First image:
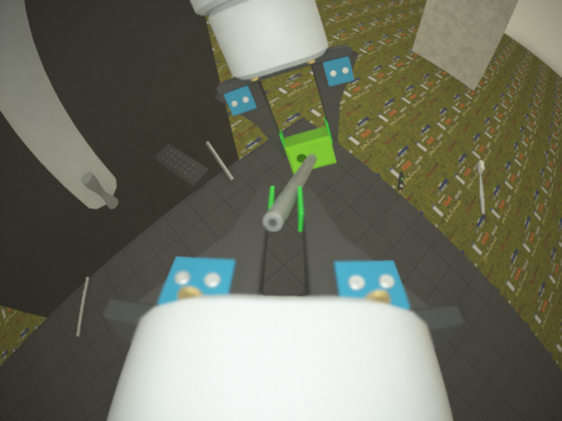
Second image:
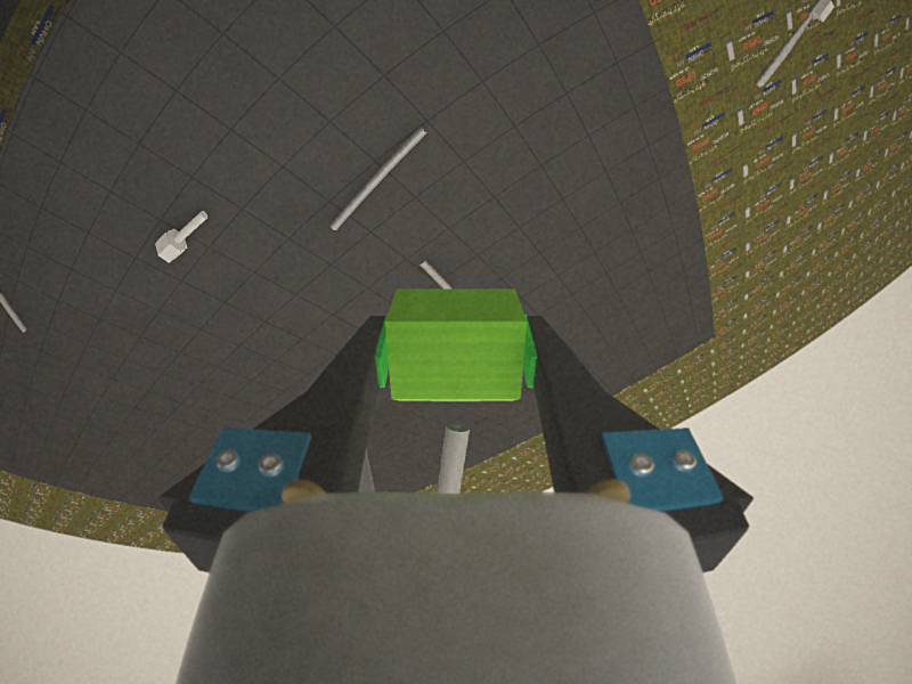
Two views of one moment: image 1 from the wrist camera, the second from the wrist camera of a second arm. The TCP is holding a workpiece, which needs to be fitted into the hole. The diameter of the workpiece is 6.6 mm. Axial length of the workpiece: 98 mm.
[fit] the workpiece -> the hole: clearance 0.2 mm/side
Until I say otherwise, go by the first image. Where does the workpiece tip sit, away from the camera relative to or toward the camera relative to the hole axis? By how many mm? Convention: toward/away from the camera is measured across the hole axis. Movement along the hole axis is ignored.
4.8 mm toward

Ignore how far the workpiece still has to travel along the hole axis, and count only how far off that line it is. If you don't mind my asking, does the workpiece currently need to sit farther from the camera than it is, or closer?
farther

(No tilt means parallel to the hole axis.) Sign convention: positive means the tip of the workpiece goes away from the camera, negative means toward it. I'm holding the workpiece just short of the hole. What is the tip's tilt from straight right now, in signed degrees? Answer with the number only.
14

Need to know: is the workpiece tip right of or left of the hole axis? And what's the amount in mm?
6.7 mm right

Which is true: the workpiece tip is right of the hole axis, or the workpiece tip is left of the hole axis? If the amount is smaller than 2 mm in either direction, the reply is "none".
Right

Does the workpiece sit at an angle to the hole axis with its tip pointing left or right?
Right

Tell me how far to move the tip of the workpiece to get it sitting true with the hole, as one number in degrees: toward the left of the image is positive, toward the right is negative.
10°
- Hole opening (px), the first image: (301, 158)
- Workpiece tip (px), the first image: (311, 158)
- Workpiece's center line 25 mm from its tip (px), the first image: (306, 167)
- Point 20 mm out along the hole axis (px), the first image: (303, 171)
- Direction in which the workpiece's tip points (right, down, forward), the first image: [0.23, -0.38, 0.89]
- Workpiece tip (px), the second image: (457, 427)
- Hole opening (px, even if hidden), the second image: (430, 382)
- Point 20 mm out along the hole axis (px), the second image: (432, 439)
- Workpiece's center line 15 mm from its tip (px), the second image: (450, 473)
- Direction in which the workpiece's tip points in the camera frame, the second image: [0.13, -0.97, -0.20]
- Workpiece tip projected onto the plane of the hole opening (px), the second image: (458, 390)
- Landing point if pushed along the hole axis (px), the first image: (310, 151)
